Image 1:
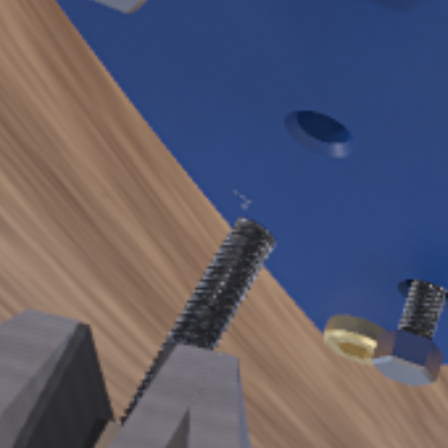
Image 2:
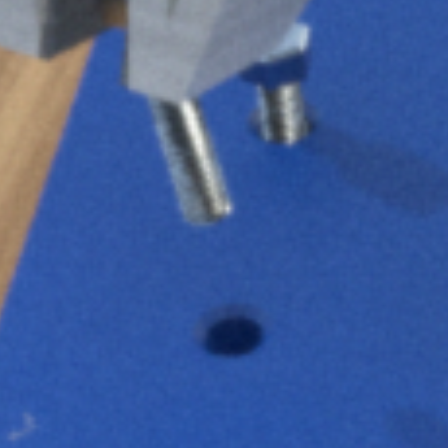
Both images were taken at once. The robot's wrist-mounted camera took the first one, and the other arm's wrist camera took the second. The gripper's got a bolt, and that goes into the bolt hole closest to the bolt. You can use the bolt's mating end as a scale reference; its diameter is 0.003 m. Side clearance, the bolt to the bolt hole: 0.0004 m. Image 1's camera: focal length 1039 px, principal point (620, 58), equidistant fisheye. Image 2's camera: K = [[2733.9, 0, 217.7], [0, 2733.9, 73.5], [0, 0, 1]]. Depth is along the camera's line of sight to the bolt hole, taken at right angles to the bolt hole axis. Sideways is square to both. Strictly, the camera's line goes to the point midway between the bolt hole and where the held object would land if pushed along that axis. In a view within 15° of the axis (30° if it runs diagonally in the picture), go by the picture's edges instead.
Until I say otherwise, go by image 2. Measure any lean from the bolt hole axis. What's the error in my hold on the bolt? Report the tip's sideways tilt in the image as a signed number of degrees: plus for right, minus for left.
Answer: 6°

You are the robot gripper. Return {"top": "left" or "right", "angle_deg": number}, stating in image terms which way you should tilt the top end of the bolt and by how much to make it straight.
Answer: {"top": "right", "angle_deg": 6}

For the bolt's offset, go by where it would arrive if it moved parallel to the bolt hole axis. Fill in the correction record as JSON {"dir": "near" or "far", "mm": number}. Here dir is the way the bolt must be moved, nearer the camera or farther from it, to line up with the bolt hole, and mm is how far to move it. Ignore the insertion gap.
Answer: {"dir": "near", "mm": 1.3}

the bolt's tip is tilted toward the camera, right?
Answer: yes
